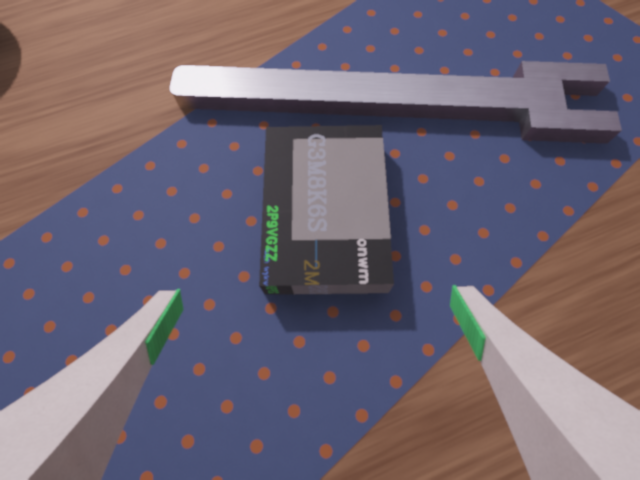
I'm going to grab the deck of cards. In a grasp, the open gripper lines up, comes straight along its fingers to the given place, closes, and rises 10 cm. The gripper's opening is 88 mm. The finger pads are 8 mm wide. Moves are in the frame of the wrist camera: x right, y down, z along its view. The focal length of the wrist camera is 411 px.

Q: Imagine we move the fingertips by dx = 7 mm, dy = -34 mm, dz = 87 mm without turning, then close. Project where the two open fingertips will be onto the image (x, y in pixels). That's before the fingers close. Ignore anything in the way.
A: (250, 212) and (413, 209)

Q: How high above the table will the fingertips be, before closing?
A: 8 mm

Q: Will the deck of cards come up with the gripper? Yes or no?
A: Yes
